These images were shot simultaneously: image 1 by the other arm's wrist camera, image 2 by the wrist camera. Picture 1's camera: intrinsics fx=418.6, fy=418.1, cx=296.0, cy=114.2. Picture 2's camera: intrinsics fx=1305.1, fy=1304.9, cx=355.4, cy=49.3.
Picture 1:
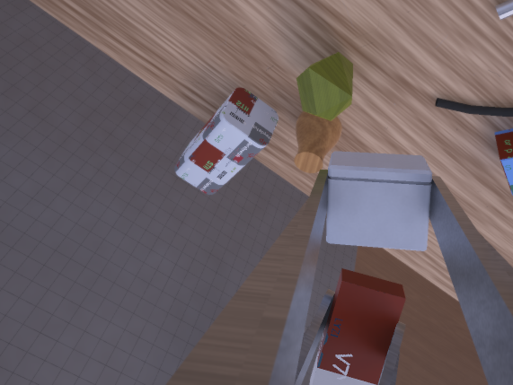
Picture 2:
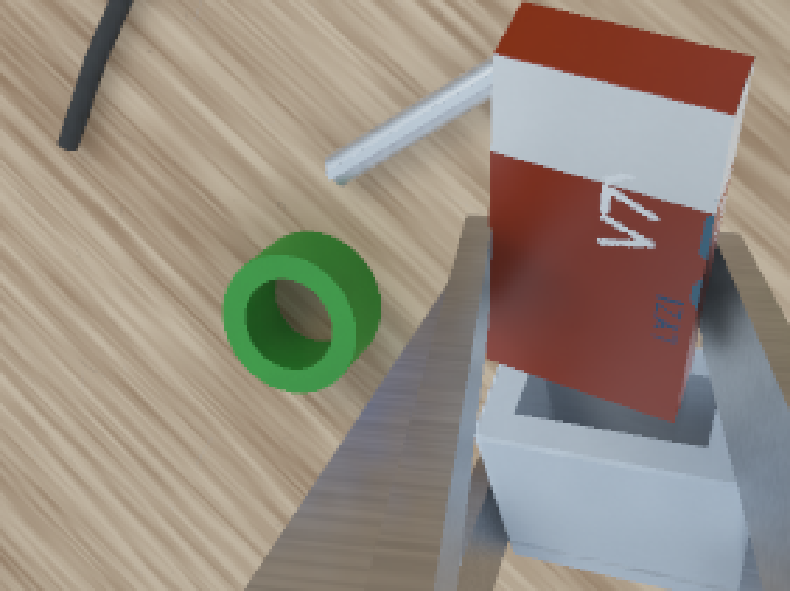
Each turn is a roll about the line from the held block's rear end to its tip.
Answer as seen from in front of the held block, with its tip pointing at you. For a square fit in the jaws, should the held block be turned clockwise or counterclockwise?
Clockwise

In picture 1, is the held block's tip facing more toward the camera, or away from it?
Toward
